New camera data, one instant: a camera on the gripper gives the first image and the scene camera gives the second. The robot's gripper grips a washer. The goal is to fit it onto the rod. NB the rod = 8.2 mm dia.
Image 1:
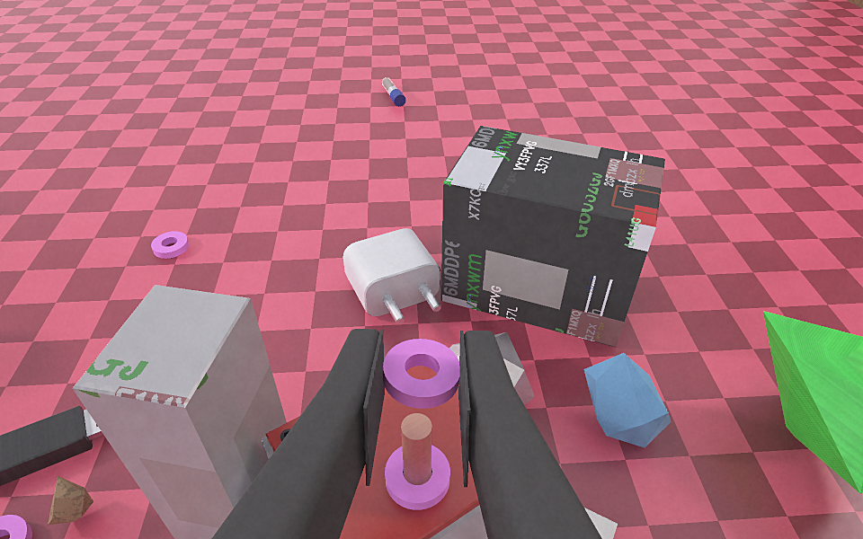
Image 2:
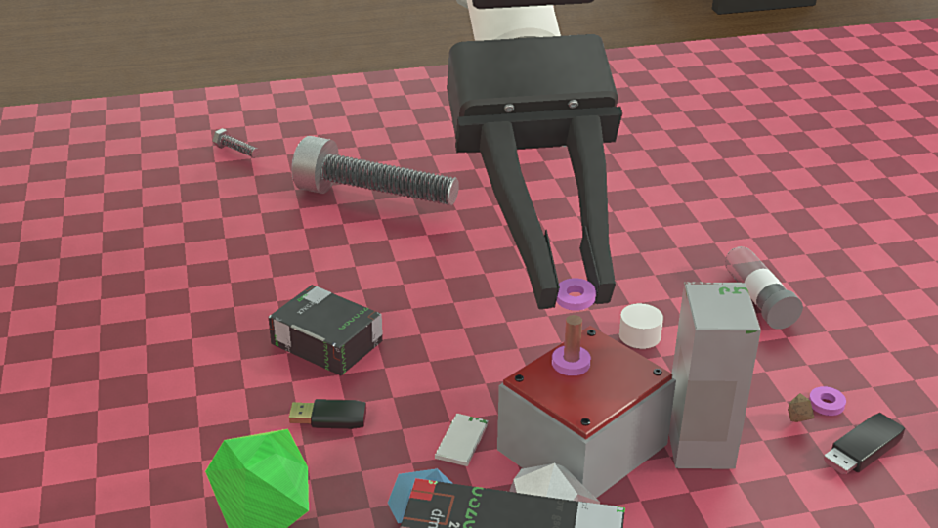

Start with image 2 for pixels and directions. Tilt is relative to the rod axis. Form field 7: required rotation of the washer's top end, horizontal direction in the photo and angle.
Right, 3°
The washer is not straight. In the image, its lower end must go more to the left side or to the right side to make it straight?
left
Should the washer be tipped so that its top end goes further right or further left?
right
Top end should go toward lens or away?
away
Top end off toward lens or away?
toward
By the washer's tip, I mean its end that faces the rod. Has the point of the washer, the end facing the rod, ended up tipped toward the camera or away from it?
Away from it
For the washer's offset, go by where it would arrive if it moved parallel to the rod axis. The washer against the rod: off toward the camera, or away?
toward the camera
